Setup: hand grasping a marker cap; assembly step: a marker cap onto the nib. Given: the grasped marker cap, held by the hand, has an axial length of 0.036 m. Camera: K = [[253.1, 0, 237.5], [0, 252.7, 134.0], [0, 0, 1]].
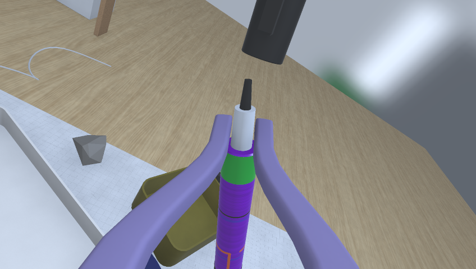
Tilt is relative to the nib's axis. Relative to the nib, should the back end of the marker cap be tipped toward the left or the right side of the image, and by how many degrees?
Toward the left side, 12.0 degrees

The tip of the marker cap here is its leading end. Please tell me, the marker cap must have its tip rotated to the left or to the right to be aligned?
To the right.

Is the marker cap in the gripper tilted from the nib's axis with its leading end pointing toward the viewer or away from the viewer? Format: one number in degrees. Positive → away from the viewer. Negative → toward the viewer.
-6.0

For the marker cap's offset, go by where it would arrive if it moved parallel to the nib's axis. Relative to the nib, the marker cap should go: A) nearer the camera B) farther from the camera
B

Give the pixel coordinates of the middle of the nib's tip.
(248, 79)

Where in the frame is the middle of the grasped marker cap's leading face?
(261, 57)

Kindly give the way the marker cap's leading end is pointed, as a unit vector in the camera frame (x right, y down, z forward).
[-0.30, 0.87, 0.40]

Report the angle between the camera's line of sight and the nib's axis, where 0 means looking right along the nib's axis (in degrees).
72.8

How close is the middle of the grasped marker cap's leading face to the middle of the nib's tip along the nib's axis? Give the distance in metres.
0.0087 m

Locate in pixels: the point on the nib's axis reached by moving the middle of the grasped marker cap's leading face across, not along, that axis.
(251, 54)

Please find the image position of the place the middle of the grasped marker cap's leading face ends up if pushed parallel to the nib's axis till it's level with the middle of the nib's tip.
(258, 83)
